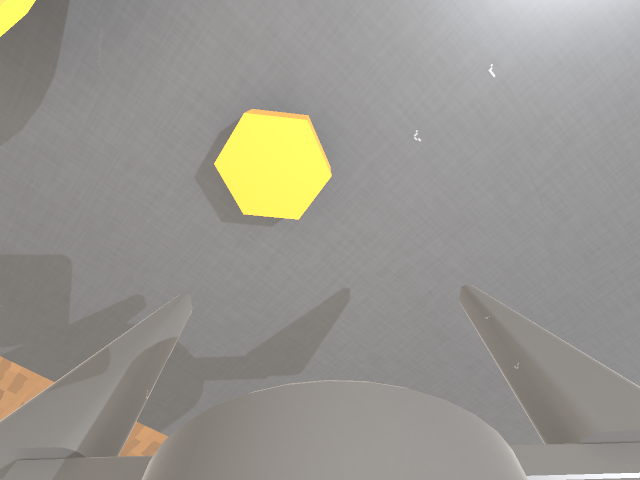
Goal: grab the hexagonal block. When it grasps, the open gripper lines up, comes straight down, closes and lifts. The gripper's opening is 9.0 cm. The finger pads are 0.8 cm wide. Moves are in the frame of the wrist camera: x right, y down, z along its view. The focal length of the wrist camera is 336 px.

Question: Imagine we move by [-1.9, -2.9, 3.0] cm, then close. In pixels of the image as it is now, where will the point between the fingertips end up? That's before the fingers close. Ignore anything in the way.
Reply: [278, 216]

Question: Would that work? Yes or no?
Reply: No

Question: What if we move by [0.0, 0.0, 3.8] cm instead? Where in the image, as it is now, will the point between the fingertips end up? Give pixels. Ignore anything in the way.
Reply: [323, 283]
